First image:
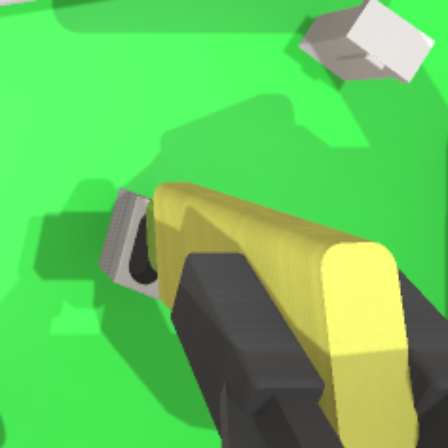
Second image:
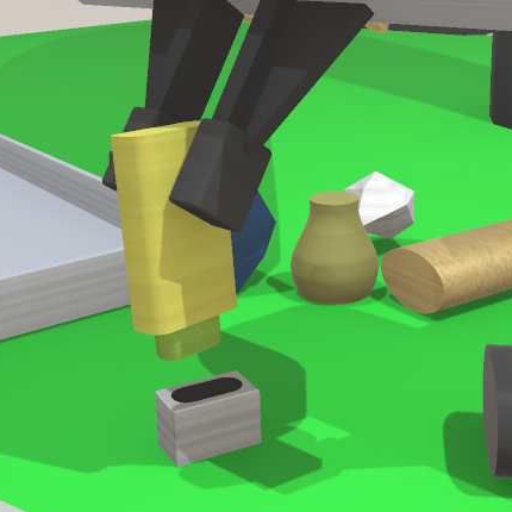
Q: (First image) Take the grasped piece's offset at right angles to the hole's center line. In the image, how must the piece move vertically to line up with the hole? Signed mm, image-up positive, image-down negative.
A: -5.5 mm

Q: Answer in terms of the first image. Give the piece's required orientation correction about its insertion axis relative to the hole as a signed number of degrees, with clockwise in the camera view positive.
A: 20°

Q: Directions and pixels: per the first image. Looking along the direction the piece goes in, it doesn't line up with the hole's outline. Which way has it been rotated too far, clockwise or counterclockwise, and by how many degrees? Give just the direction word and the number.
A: counterclockwise 20

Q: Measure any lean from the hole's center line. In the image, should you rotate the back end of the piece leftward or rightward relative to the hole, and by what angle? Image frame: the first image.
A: Leftward, 7°

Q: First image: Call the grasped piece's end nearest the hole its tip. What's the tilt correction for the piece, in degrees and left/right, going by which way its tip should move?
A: 7° right

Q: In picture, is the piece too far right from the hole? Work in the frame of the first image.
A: No

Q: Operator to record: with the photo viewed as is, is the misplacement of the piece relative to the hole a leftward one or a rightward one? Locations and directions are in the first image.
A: Leftward

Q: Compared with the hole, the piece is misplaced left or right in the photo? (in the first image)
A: Left

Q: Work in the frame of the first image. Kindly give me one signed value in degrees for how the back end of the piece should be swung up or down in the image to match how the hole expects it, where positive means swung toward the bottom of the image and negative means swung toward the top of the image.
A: -2°

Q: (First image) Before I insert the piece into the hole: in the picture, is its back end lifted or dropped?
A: Dropped

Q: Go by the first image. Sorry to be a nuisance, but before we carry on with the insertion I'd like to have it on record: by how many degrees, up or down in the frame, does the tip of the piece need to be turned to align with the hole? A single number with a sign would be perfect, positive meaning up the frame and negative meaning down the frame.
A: -2°
